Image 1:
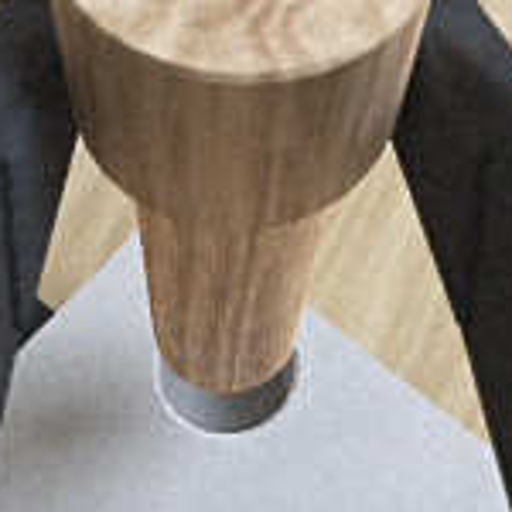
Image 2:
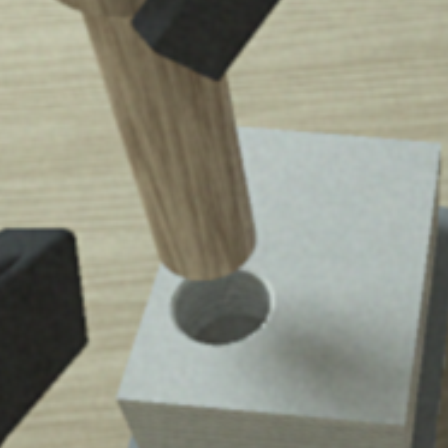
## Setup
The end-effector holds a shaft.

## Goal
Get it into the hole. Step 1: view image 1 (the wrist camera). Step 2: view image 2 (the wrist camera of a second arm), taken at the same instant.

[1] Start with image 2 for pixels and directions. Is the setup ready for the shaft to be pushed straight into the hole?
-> Yes. It's lined up and straight, so push it straight in.
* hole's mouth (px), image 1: [225, 367]
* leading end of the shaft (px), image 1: [225, 323]
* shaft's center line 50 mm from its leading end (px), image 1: [231, 177]
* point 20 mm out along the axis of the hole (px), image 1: [227, 330]
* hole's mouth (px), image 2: [222, 303]
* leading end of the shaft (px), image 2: [207, 241]
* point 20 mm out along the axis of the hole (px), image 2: [208, 249]
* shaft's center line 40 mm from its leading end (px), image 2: [172, 102]
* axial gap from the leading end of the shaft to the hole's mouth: 0.0232 m
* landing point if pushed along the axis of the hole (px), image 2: [222, 304]
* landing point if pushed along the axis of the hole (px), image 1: [223, 367]
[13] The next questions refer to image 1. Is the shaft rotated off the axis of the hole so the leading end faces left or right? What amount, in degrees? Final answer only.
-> 0 degrees
